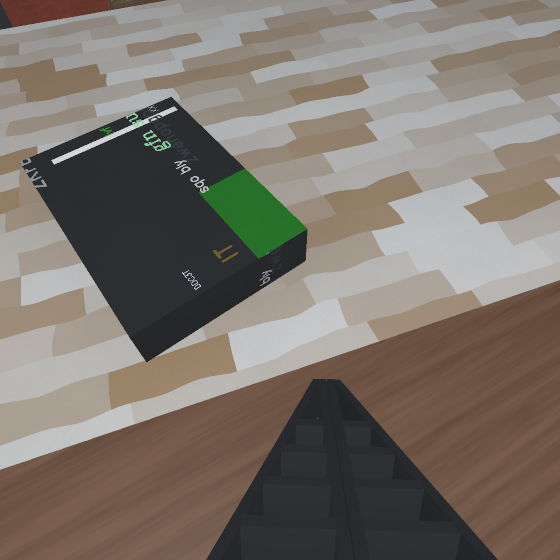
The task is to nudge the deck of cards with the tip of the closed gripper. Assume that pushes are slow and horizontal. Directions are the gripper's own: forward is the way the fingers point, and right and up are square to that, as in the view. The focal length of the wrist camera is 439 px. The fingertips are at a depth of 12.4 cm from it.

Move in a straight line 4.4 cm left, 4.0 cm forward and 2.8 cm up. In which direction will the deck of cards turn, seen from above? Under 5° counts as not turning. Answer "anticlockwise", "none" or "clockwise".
none

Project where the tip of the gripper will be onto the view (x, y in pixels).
(194, 254)

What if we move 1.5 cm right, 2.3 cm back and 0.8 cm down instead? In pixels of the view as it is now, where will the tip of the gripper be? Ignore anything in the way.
(394, 480)

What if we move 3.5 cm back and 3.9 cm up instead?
(348, 331)
